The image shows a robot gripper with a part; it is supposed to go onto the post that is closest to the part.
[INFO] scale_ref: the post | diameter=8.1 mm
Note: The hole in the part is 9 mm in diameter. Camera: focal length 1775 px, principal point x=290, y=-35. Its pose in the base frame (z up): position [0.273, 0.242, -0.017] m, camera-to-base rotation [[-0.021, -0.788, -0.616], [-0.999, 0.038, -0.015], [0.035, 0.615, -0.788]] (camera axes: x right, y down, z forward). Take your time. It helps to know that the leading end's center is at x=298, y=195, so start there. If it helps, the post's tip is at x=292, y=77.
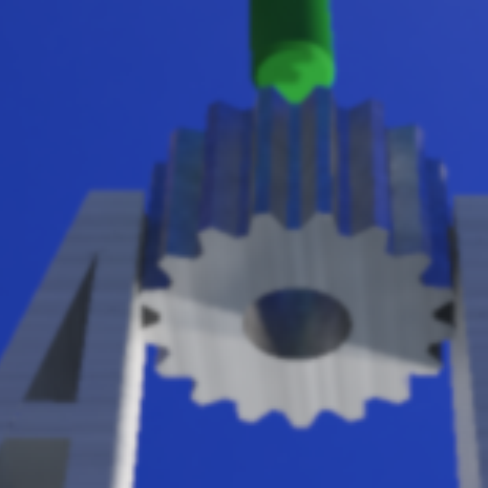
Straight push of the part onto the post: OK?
No. Swing the part's rear end 2.7 degrees to the right, pivoting on its leading end. Then push it straight on.
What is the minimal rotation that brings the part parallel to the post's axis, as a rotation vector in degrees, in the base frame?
[3, 0, 0]
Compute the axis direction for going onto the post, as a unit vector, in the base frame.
[0.00, 0.00, -1.00]
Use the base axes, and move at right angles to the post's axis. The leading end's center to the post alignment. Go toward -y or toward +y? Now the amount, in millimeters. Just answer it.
0.0 mm
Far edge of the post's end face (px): x=294, y=103
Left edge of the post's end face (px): x=257, y=79
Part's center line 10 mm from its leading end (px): x=297, y=280
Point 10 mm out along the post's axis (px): x=296, y=150
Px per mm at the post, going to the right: 10.5
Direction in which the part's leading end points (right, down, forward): [0.01, -0.62, 0.79]
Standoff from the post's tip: 15.6 mm
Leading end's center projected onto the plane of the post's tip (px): x=292, y=77
